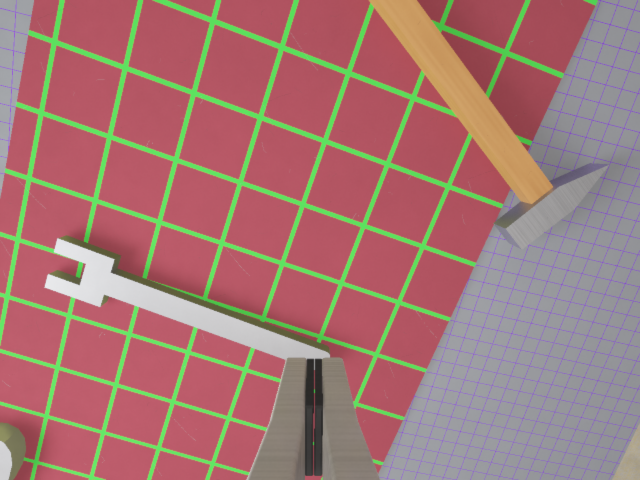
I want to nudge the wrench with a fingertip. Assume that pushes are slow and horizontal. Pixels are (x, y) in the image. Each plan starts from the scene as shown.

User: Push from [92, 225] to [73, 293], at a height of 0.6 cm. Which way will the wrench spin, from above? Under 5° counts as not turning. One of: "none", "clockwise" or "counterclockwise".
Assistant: counterclockwise

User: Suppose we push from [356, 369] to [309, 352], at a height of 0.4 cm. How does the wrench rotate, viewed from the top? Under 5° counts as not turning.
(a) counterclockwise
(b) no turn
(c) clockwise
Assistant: b

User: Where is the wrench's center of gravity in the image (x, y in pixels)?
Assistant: [183, 307]

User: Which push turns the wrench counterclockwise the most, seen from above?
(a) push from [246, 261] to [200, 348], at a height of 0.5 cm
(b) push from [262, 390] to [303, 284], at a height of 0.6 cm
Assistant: (b)
